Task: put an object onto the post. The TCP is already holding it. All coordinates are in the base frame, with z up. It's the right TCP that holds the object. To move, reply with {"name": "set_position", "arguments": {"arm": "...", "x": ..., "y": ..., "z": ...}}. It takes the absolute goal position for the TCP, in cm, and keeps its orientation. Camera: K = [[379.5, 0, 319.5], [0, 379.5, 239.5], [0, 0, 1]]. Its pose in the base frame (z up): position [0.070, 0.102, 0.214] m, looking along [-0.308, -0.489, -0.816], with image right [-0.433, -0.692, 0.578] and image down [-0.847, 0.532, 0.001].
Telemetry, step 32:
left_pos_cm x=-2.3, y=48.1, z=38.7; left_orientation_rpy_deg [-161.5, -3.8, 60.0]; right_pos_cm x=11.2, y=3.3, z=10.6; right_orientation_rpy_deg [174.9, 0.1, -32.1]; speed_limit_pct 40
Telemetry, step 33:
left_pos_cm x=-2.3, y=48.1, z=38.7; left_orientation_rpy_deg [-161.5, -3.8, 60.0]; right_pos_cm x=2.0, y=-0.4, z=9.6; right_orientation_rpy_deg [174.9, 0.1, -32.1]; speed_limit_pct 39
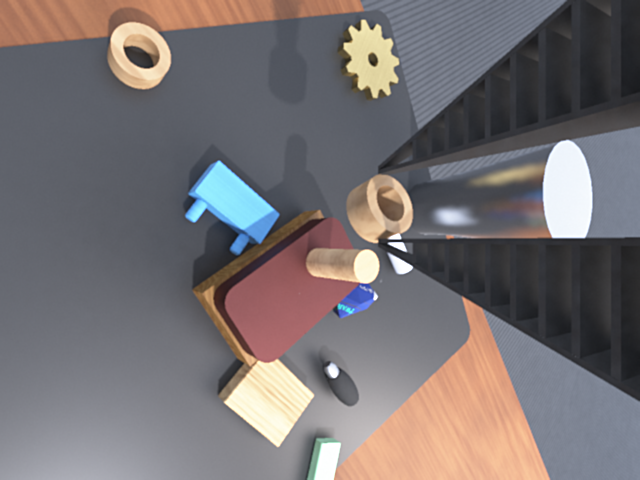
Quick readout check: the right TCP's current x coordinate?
2.0
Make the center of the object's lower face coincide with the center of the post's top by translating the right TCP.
{"name": "set_position", "arguments": {"arm": "right", "x": -0.5, "y": 0.2, "z": 8.6}}
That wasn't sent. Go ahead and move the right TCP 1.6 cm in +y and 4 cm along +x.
{"name": "set_position", "arguments": {"arm": "right", "x": 6.0, "y": 1.2, "z": 9.6}}
